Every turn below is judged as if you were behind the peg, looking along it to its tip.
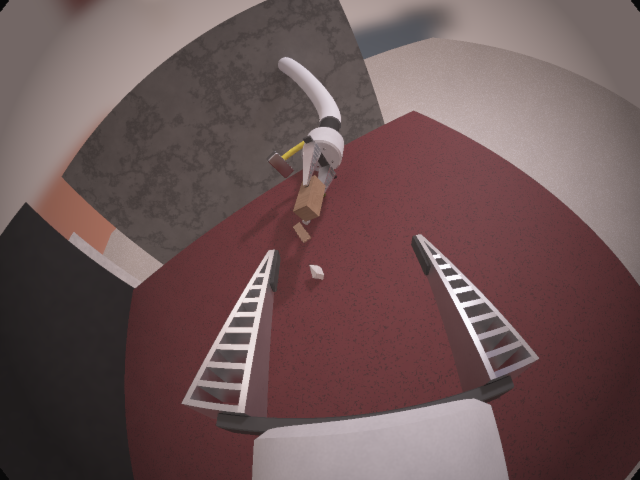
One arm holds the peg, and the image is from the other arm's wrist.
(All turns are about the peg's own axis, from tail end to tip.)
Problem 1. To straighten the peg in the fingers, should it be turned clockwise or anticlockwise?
anticlockwise
